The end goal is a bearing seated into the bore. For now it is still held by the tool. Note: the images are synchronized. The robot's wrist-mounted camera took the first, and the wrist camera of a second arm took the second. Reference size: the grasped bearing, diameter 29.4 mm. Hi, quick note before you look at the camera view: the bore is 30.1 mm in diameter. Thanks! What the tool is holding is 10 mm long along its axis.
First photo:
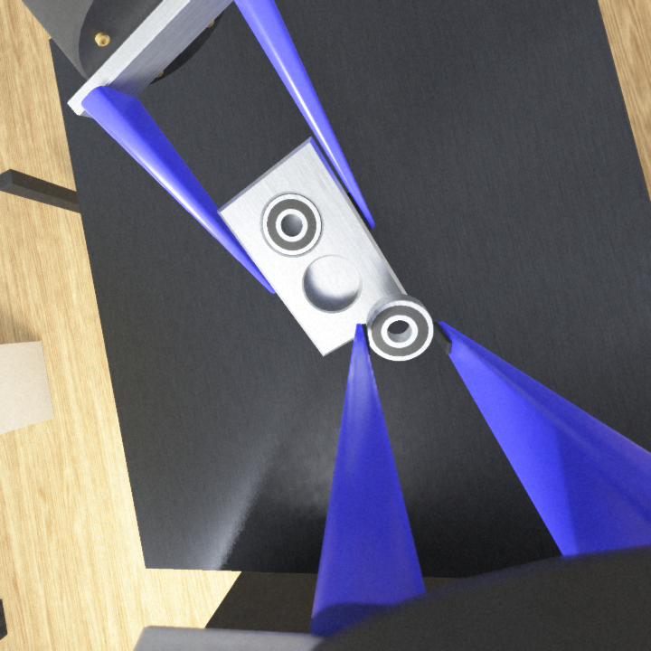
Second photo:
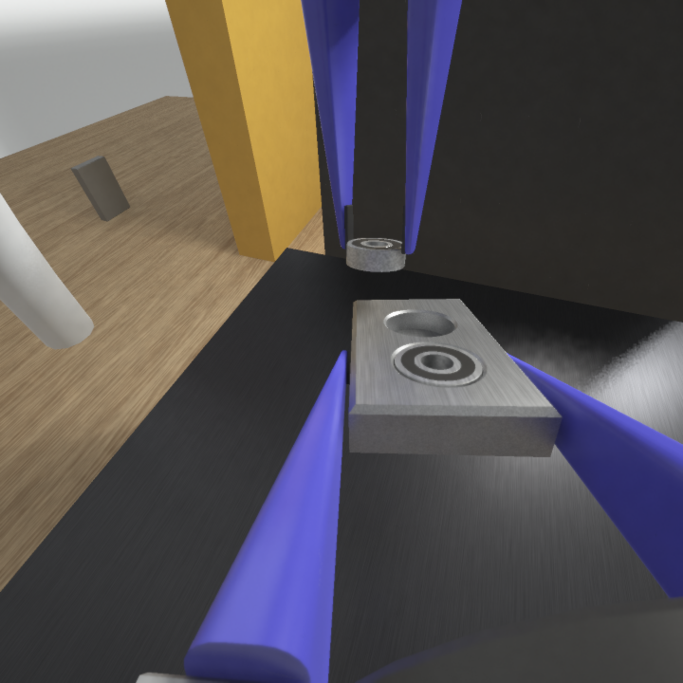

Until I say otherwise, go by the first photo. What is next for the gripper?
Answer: Swing the bearing's tail end 4° to the right, pivoting on its leading end. Shift the bearing 27.1 mm to the left and 20.6 mm nearer to the camera. Then guide it straight in.
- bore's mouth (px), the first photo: (331, 285)
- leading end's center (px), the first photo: (397, 323)
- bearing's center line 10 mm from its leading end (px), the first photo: (399, 331)
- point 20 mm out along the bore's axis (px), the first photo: (331, 296)
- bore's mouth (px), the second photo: (419, 322)
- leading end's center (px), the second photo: (375, 263)
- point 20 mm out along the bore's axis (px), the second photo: (422, 278)
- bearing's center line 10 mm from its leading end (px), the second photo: (376, 243)
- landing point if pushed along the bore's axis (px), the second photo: (374, 301)
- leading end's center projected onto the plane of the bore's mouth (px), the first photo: (390, 309)
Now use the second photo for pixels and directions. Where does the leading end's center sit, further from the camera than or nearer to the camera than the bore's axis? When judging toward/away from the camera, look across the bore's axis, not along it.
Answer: further
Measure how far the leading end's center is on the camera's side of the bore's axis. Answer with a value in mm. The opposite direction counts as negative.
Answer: -26.0
